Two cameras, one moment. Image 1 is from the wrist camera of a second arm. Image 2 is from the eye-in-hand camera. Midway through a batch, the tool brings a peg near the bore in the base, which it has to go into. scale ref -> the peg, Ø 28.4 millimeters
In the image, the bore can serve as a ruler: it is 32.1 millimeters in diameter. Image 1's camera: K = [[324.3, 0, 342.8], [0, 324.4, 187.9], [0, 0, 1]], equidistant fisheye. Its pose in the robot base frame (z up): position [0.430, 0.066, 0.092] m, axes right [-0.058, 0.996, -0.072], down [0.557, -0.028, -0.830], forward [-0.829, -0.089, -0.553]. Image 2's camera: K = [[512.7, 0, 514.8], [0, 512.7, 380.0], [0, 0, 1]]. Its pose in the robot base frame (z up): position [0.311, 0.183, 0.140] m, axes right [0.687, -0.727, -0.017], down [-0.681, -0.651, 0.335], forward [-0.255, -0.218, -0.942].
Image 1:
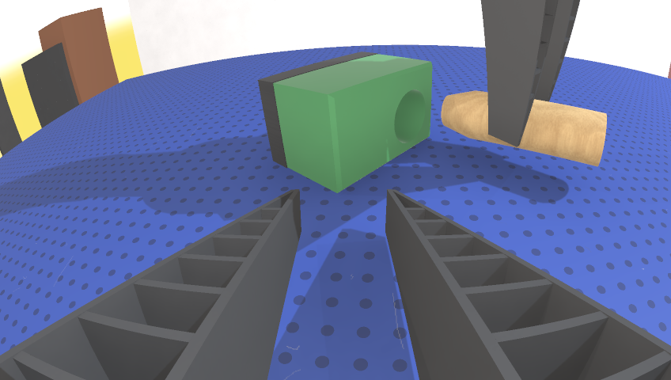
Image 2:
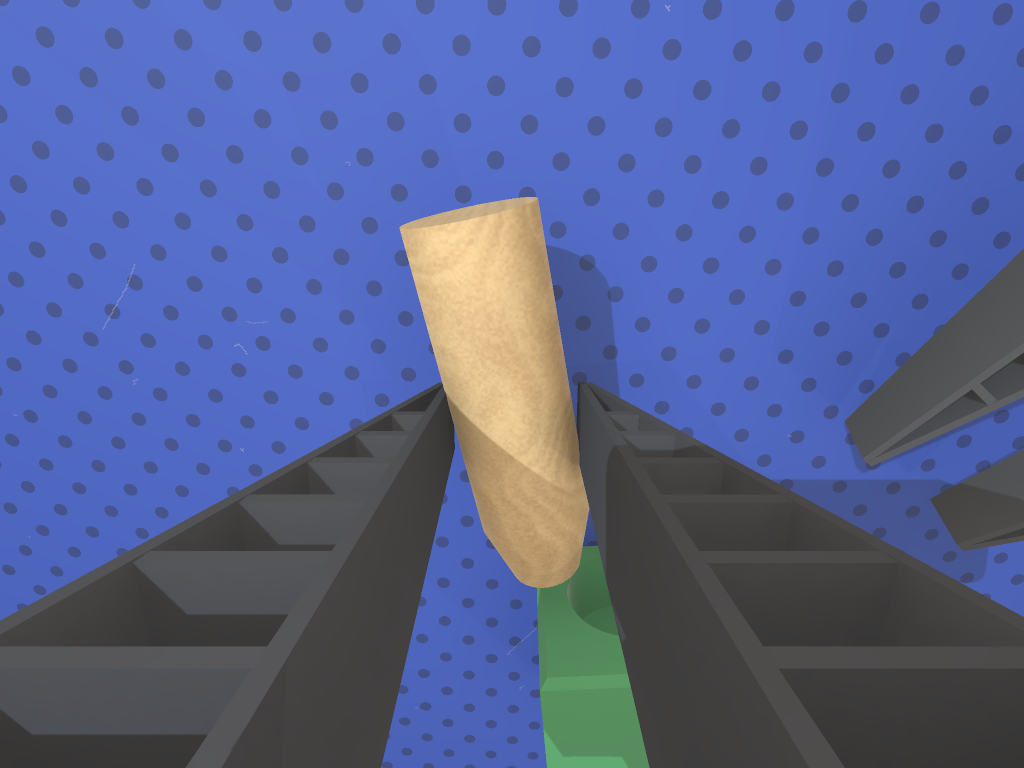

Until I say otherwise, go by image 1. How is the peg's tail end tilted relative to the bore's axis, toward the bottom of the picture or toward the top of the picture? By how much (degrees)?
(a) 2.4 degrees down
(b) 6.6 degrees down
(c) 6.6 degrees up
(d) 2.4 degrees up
c
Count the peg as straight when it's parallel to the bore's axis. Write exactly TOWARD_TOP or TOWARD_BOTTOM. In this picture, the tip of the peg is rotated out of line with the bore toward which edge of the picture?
TOWARD_BOTTOM
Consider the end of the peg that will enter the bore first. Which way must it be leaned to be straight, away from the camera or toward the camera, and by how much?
Away from the camera, 3.8°
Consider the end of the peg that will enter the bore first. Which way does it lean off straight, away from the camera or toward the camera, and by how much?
Toward the camera, 3.8°
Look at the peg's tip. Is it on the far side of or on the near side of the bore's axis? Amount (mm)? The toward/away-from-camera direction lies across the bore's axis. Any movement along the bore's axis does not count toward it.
far side, 19.3 mm
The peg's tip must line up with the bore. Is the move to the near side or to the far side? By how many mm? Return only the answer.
near side, 19.3 mm
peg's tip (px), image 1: (447, 110)
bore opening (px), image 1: (410, 116)
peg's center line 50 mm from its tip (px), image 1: (528, 124)
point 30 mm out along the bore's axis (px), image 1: (456, 130)
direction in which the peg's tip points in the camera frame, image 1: [-0.77, -0.23, 0.60]
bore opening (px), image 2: (624, 590)
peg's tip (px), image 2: (545, 560)
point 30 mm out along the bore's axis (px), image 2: (622, 499)
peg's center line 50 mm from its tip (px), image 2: (510, 400)
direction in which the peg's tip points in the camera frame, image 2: [0.19, 0.90, 0.40]
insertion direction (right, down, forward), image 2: [0.09, 0.94, 0.33]
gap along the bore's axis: 12.4 mm
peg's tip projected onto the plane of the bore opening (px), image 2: (548, 596)
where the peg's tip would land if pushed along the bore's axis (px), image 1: (429, 106)
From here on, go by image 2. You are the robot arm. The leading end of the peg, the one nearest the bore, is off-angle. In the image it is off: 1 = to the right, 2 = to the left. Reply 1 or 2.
1
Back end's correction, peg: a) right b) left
a
